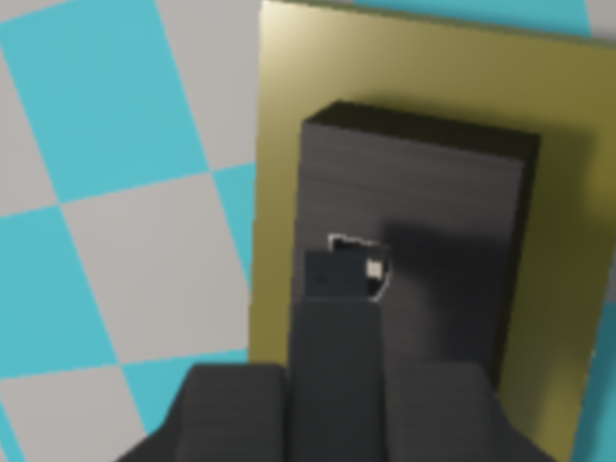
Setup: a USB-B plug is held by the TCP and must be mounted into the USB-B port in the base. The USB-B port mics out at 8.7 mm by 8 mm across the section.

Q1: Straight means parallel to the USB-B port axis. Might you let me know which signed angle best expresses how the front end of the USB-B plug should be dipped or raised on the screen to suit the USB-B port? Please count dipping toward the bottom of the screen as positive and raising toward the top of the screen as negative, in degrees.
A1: +20.0°
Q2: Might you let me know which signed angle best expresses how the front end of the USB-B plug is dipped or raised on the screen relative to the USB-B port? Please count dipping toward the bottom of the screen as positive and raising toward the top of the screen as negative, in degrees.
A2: -20.0°
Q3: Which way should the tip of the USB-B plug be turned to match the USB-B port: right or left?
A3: Right
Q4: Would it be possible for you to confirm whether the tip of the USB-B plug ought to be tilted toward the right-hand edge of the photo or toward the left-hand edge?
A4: It ought to be tilted toward the right-hand edge.
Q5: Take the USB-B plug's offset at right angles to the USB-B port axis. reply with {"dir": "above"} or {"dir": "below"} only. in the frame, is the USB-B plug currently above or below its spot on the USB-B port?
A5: {"dir": "above"}
